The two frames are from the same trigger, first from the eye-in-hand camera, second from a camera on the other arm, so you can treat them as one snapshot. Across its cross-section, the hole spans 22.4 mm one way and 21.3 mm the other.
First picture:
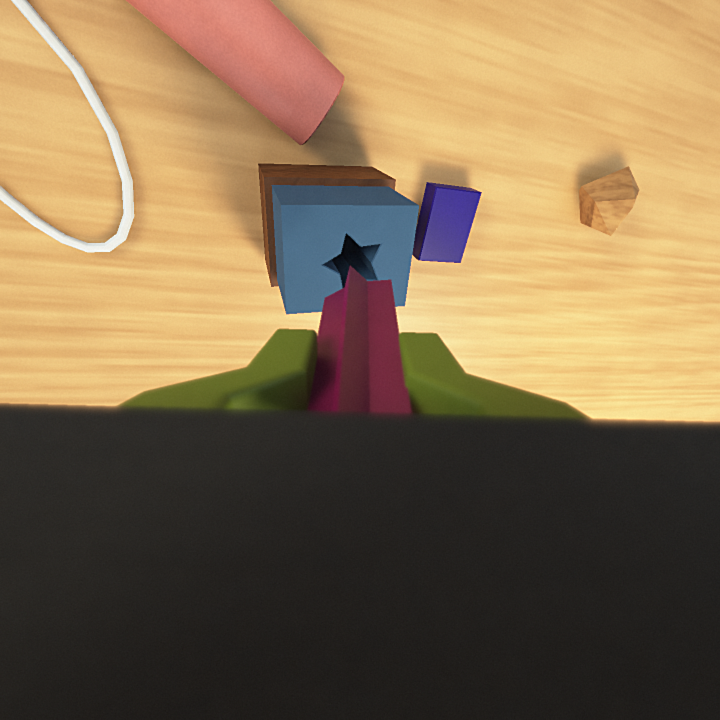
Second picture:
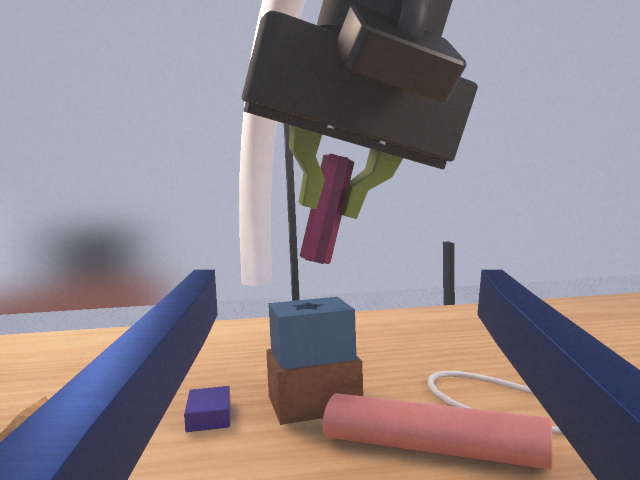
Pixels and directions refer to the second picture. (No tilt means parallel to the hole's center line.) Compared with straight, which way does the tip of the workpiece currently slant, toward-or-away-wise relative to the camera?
Toward the camera
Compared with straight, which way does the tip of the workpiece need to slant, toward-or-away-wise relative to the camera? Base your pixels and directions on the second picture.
Away from the camera
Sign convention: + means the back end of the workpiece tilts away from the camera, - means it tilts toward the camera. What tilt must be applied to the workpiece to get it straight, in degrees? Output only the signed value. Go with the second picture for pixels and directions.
-4
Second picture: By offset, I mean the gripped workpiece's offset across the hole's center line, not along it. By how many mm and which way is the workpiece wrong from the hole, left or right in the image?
6 mm right
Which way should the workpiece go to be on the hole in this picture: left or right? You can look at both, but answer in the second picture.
left
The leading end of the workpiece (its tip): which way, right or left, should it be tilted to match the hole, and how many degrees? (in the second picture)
Right, 16°
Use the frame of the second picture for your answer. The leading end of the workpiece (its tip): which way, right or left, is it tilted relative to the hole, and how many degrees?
Left, 16°
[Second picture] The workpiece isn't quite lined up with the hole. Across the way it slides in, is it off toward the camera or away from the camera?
away
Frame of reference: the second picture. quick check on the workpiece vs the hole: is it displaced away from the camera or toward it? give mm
away from the camera, 1 mm
